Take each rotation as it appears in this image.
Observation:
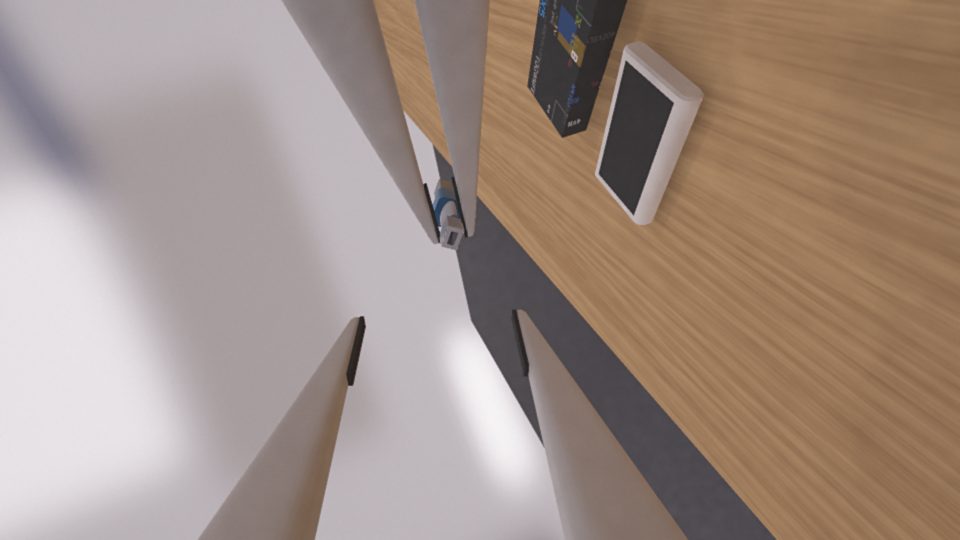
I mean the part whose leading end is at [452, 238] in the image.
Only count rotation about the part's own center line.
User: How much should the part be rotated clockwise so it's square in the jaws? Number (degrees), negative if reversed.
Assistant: -31.1
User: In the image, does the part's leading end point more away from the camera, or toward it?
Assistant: Toward
